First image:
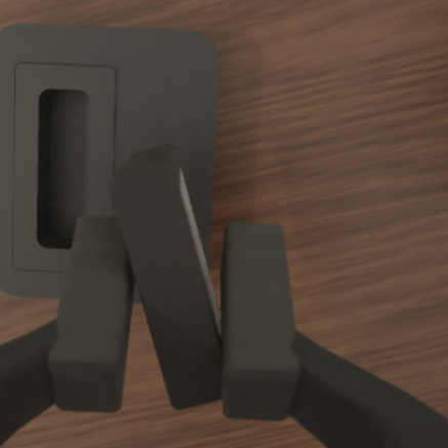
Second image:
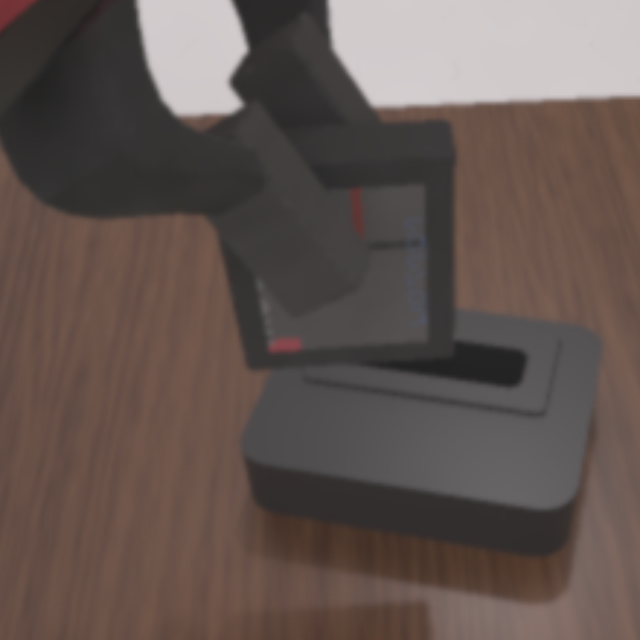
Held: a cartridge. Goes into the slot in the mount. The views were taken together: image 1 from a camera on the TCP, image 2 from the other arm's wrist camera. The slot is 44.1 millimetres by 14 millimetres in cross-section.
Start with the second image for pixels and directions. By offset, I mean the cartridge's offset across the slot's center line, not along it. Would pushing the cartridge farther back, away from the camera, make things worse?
No
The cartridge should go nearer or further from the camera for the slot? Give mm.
Further, 28.8 mm.
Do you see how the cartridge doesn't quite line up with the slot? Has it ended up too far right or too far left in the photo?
It's ended up too far left.
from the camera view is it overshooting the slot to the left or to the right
to the left
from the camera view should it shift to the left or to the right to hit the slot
to the right
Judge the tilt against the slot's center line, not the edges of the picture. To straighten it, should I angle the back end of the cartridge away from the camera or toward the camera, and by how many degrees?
Away from the camera, 2 degrees
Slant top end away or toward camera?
away
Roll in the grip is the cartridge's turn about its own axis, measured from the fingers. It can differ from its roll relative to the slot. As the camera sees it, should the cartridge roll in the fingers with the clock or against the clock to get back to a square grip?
with the clock
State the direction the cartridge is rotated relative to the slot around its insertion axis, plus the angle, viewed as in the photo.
counterclockwise, 17°
